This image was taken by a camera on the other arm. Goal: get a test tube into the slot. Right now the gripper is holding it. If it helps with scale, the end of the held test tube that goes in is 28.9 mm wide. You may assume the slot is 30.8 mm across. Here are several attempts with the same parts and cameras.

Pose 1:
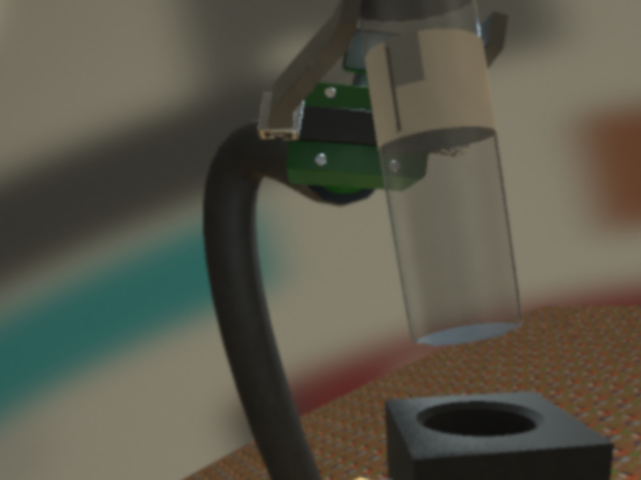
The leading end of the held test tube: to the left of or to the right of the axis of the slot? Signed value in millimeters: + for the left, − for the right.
3.8
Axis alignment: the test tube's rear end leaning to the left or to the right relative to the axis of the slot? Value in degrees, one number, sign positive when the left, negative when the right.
9
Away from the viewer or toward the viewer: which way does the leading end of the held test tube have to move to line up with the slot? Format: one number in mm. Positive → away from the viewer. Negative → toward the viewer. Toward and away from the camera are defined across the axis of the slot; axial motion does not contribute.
2.2

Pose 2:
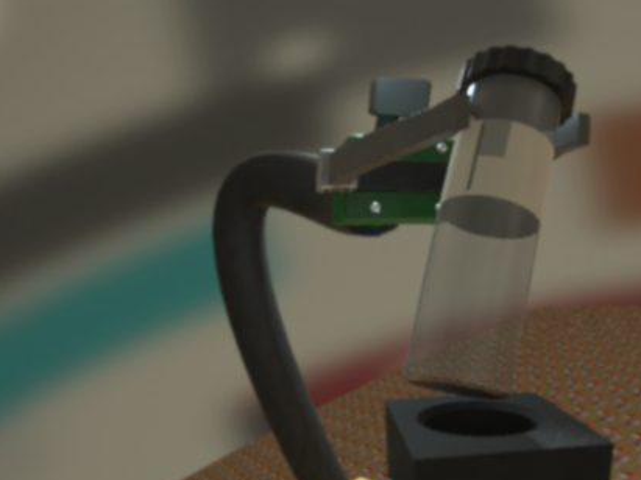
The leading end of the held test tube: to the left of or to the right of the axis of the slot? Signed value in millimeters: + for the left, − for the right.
6.6
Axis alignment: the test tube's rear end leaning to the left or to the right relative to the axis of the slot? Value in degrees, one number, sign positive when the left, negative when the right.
-9
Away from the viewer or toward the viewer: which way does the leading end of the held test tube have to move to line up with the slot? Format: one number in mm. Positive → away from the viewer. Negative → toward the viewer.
0.4

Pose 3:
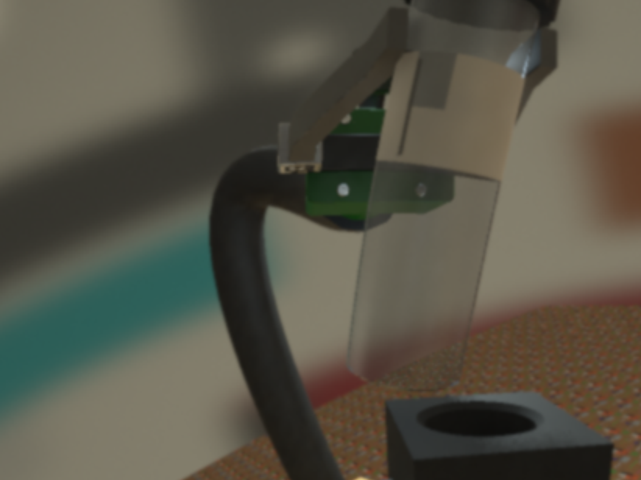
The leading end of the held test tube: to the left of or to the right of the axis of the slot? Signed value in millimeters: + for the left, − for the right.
20.0
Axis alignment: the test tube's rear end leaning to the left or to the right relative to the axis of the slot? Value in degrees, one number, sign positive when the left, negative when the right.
-10
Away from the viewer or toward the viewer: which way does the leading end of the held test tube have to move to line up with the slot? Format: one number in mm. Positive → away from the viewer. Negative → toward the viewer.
7.2
